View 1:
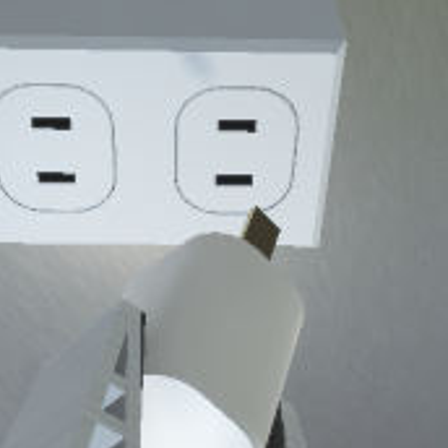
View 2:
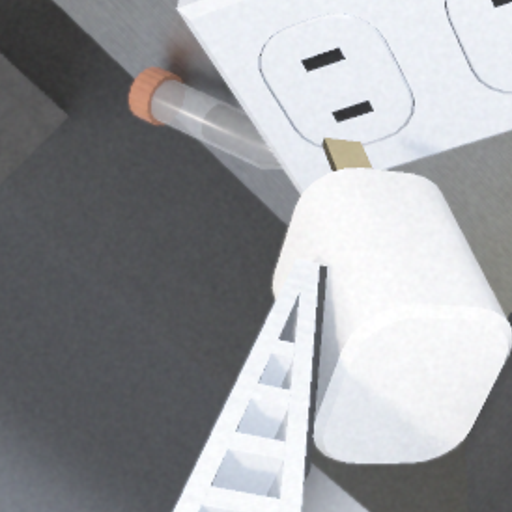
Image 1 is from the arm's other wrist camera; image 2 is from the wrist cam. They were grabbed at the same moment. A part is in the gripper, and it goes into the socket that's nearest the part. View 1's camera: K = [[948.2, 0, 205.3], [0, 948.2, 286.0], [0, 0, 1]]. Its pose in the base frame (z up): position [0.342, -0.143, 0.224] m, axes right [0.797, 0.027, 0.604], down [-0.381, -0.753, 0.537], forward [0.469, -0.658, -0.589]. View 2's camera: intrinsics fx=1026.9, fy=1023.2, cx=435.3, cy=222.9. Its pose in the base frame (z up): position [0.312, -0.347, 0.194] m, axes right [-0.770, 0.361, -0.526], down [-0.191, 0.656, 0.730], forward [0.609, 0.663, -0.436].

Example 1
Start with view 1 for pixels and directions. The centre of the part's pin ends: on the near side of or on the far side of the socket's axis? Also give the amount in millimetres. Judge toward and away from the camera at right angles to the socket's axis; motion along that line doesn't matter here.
0.8 mm to the far side

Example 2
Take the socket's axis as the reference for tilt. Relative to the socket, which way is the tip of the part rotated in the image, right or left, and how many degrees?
Right, 16 degrees

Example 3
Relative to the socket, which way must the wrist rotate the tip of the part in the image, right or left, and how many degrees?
Left, 16 degrees

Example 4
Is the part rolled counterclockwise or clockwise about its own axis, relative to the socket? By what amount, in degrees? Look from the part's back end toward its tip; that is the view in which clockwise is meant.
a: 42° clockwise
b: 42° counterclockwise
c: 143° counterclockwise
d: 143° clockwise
a

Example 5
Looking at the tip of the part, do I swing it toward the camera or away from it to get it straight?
Toward

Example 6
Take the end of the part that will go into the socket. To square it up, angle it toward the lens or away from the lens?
Toward the lens

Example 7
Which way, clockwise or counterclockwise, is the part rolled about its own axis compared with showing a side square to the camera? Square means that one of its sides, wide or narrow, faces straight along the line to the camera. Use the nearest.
clockwise
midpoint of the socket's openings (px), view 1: (235, 153)
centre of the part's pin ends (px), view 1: (241, 235)
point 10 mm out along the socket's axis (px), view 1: (237, 183)
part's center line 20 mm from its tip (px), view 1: (211, 307)
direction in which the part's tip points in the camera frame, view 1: [0.26, -0.62, 0.74]
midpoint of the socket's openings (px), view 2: (338, 86)
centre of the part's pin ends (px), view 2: (330, 174)
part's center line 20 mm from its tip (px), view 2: (359, 249)
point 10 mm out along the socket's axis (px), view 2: (336, 120)
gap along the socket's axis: 24.9 mm
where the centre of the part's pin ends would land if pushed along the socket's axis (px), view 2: (336, 82)
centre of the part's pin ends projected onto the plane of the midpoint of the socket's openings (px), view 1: (235, 157)

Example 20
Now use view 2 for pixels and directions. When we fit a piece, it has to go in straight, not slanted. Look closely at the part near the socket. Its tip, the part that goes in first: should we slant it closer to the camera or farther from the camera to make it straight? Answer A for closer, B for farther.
A
